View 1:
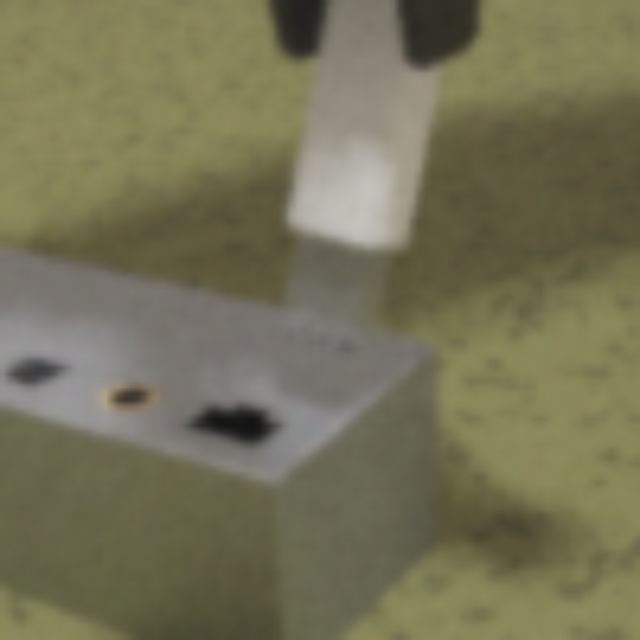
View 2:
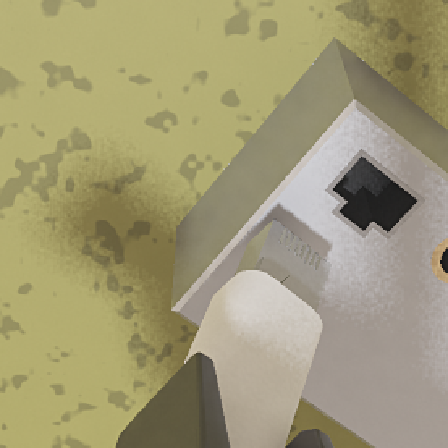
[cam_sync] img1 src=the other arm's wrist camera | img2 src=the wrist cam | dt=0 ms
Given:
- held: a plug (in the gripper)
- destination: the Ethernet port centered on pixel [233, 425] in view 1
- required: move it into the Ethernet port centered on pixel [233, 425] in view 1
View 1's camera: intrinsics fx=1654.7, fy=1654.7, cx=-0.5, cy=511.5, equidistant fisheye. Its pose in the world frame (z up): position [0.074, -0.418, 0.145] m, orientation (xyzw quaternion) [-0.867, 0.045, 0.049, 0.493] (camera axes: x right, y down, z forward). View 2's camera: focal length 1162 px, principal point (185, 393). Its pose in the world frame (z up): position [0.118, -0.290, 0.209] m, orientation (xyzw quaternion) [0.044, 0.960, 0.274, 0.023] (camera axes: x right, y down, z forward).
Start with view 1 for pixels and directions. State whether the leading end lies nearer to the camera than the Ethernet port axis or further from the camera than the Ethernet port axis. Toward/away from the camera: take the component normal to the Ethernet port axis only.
further
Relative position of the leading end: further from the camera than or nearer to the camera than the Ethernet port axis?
further
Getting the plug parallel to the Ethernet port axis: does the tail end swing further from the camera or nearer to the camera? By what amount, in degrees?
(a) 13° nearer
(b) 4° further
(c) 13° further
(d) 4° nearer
a
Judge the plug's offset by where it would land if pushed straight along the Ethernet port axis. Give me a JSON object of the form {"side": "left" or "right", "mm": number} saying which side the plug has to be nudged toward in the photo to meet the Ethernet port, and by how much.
{"side": "left", "mm": 13.3}
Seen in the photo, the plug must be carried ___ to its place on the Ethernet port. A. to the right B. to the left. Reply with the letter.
B
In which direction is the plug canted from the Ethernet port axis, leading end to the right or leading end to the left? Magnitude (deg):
left, 15°
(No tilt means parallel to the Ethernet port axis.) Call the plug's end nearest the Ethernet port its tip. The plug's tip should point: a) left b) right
b
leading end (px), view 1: (324, 341)
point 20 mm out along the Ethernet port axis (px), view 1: (224, 293)
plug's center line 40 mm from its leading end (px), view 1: (380, 58)
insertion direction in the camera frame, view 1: [0.13, 0.85, 0.51]
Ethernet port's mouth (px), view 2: (375, 195)
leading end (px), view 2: (290, 252)
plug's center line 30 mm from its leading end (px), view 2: (241, 381)
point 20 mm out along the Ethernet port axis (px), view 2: (391, 248)
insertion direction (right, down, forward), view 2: [0.02, -0.53, 0.85]
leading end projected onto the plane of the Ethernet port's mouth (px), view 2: (287, 228)
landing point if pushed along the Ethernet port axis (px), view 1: (326, 398)
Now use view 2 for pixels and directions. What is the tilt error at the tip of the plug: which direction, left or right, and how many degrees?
Right, 18°
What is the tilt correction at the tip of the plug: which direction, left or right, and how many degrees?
Left, 18°
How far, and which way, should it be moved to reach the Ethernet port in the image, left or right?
14.7 mm right
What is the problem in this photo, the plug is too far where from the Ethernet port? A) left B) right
A
